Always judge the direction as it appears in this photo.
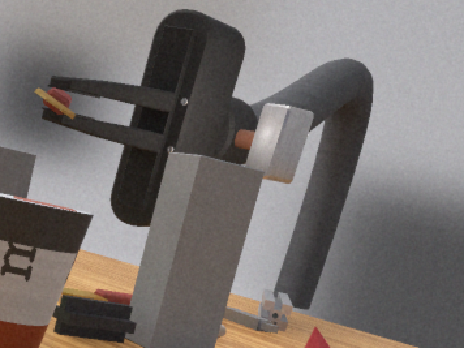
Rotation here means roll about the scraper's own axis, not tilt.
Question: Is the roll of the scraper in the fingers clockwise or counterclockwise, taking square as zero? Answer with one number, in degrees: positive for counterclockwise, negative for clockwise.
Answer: -22
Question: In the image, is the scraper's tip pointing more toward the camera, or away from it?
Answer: Toward
